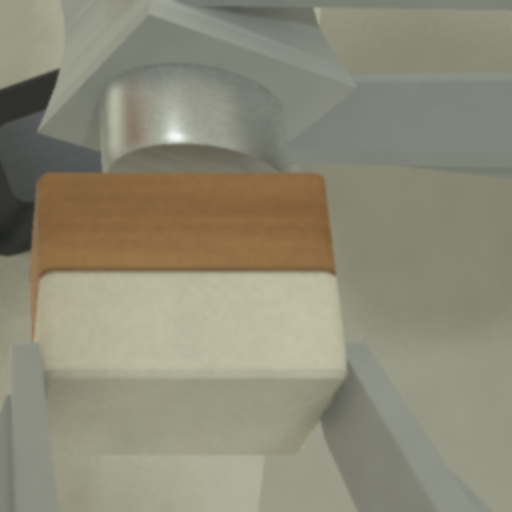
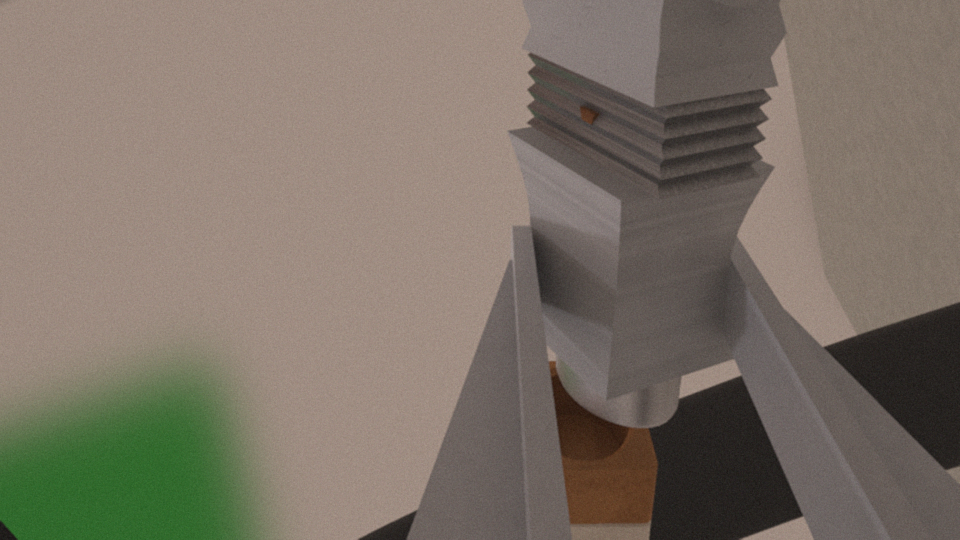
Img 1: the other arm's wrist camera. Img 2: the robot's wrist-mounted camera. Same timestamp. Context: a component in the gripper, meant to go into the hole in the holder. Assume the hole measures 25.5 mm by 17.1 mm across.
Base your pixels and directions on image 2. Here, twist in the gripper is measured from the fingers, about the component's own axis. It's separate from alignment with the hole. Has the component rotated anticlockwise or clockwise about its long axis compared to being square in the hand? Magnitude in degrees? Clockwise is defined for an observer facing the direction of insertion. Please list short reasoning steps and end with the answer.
Across its tip, its midline runs from x=573, y=398 to x=653, y=373
Square in the fingers, that would run from x=566, y=385 to x=662, y=385
So it's rolled about 27° anticlockwise
Answer: anticlockwise, 27 degrees
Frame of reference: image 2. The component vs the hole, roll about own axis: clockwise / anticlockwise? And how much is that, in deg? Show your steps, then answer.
Across its tip, its midline runs from x=573, y=398 to x=653, y=373
Matched to the hole, that would run from x=566, y=385 to x=662, y=385
So it's rolled about 27° anticlockwise
Answer: anticlockwise, 27 degrees
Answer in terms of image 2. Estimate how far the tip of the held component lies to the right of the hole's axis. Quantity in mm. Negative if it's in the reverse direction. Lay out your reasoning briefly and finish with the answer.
Tip at x=614, y=385, hole at x=579, y=409
Gap along the axis ≈ 8.4 mm
Pushed straight in, it lands at x=611, y=426
Its miss has a component of 33.0 px to the right
Scale that way ≈ 5.88 px/mm
Offset = 33.0 / 5.88 = 5.6 mm
Answer: 5.6
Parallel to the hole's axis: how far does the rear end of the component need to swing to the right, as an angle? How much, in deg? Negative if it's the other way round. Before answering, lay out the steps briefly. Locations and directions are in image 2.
Tip at x=614, y=385
50 mm back along its center line: x=638, y=89
If it were straight, that would be at x=640, y=89
The difference has a component of 1.4 px to the left
At about 7.29 px/mm, that's 1.4 / 7.29 = 0.2 mm
Its rear end leans asin(0.2 / 50) = 0° that way
Answer: 0
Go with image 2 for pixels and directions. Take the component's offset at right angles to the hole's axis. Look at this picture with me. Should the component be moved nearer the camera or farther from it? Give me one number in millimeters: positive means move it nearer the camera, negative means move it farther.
-4.0 mm
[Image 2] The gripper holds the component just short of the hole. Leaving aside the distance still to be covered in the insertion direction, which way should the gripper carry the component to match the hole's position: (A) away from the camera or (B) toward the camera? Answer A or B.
A
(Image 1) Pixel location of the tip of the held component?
x=199, y=185
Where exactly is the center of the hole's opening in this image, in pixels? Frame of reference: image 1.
x=168, y=225
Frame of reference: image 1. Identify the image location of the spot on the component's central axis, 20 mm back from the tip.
x=188, y=49
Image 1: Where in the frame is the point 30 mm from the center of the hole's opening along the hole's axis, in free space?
x=154, y=14
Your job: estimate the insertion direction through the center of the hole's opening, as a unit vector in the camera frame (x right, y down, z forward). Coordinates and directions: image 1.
[0.00, 0.92, -0.40]
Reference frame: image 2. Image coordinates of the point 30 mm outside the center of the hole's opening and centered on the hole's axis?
x=589, y=255
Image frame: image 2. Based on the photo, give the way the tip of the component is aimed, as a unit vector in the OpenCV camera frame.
[0.00, 0.88, 0.47]
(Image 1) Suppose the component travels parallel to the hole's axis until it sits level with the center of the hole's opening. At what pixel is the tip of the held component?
x=204, y=247
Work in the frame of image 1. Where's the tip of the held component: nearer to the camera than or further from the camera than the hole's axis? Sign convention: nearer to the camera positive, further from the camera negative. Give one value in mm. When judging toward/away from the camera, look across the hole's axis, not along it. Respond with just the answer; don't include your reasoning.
-5.7
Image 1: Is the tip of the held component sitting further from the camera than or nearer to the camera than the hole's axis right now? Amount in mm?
further, 5.7 mm
